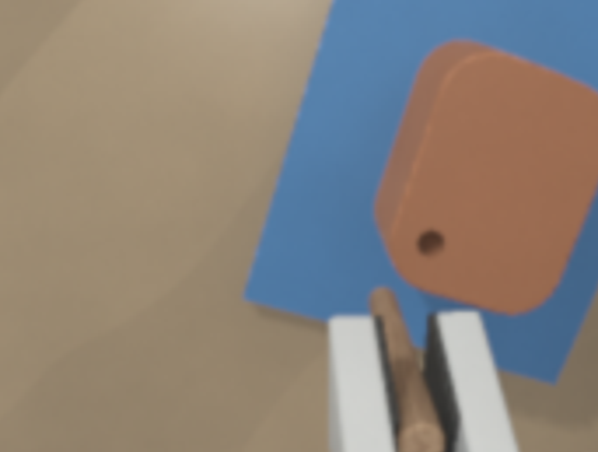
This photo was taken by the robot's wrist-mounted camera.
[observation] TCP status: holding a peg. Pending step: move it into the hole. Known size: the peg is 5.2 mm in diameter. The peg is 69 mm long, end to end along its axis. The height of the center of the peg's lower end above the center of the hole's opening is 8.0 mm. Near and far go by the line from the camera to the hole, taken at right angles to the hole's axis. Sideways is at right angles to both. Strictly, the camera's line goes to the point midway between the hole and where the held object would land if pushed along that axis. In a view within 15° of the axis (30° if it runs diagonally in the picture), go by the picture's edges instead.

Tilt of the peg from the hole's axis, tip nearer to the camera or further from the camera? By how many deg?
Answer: 9° further
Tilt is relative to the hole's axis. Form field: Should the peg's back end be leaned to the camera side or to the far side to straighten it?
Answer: The back end should be leaned 9° to the far side.
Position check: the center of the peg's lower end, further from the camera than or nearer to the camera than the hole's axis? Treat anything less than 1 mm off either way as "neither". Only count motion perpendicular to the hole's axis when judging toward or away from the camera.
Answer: further
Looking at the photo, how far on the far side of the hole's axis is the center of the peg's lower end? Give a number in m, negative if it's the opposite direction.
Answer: 0.003
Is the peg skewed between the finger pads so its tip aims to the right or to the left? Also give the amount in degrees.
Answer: 3° right
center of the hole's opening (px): (431, 243)
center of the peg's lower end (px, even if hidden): (382, 300)
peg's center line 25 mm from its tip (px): (392, 338)
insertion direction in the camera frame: [0.00, -0.46, 0.89]
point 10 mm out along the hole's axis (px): (440, 261)
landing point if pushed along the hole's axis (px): (377, 285)
